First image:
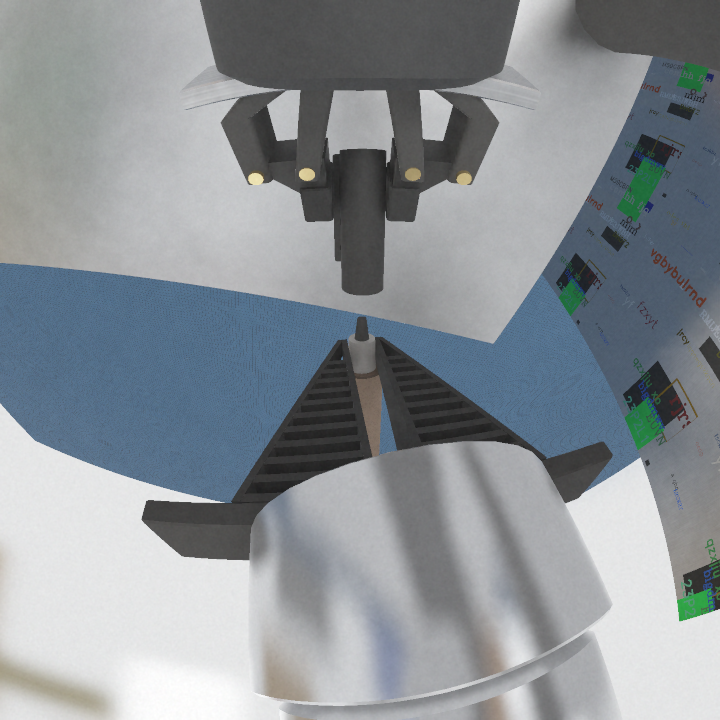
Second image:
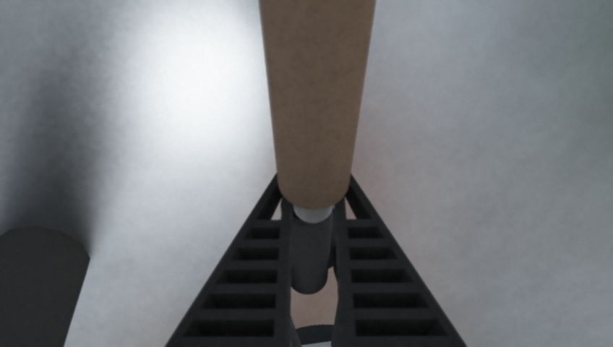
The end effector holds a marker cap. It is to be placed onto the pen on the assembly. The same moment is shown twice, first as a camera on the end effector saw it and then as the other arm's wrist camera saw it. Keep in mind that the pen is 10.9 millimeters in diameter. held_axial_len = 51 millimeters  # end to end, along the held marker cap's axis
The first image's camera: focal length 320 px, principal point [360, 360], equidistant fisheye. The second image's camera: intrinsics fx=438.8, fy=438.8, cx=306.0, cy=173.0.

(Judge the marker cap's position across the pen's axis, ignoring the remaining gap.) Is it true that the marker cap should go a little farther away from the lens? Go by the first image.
No
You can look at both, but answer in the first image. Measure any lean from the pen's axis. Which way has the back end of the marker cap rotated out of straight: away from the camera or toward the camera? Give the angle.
Toward the camera, 3°
